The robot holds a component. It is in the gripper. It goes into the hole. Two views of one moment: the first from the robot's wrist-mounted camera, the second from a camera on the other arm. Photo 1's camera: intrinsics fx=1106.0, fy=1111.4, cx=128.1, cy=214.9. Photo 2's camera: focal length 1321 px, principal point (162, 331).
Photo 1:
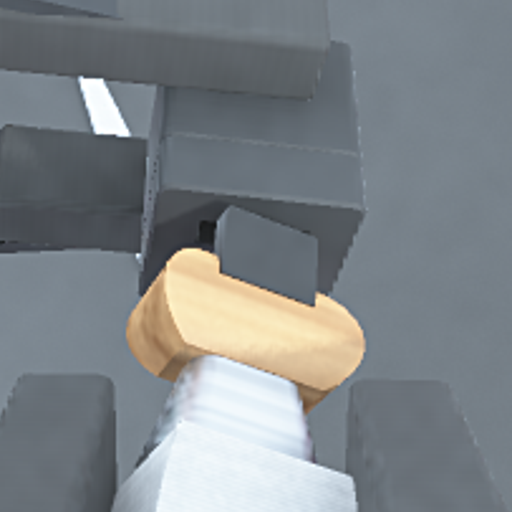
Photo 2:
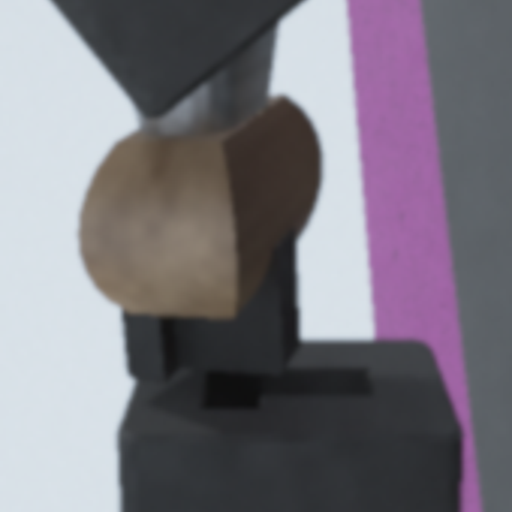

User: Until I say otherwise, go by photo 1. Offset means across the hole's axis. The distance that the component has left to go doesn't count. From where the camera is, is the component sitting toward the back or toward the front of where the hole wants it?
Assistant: front
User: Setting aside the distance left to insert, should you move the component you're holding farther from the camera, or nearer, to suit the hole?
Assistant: Farther
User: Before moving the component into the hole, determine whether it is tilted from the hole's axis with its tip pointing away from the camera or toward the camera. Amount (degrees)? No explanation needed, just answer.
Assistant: away, 3°
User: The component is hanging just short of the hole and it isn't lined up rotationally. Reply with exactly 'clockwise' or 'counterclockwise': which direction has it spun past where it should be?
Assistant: clockwise
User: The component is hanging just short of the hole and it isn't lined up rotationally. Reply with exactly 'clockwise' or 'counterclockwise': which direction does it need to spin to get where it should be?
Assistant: counterclockwise
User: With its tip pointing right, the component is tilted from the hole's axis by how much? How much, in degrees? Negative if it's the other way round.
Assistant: +4
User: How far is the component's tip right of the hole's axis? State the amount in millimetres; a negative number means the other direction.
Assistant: +1
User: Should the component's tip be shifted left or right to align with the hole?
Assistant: left
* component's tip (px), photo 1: (251, 247)
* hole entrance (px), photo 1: (245, 258)
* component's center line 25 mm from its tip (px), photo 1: (231, 467)
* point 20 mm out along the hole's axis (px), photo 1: (246, 429)
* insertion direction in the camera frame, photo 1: [0.06, -0.79, 0.61]
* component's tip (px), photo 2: (222, 357)
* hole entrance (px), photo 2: (287, 381)
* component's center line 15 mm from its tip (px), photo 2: (207, 137)
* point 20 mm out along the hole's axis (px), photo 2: (286, 80)
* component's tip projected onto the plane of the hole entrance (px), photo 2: (222, 382)
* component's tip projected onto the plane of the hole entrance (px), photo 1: (251, 233)
